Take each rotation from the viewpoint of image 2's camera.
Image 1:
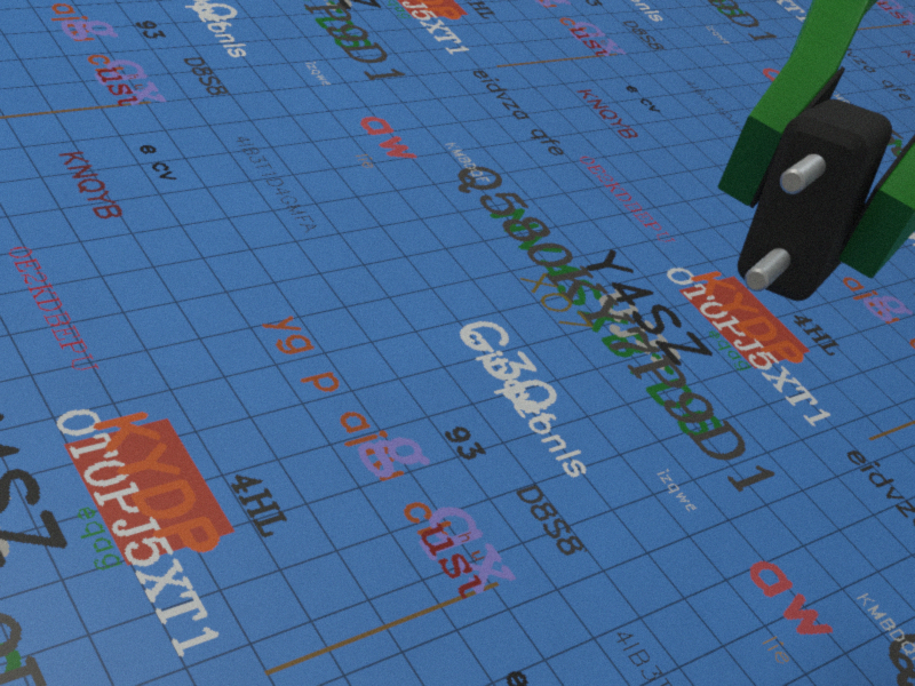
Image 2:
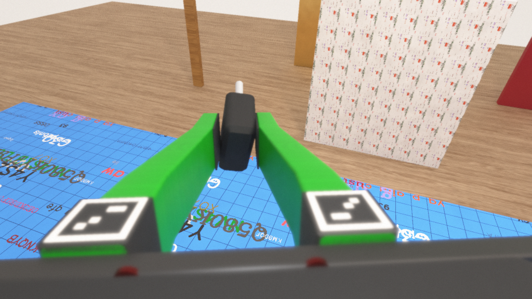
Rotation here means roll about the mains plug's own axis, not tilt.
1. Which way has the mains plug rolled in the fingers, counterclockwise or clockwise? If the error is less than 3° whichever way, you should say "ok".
Clockwise
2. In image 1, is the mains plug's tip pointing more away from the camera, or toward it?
Toward
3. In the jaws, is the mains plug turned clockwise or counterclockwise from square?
Clockwise
